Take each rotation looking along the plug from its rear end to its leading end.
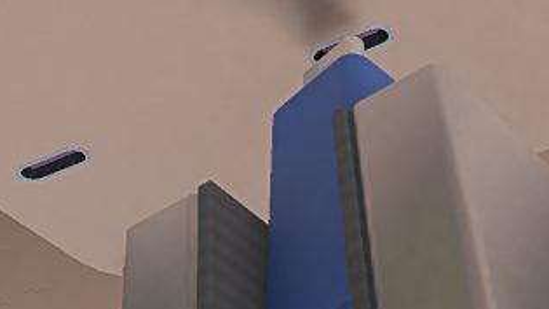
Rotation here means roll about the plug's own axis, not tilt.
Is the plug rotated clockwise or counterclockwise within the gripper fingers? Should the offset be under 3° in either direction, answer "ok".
Counterclockwise
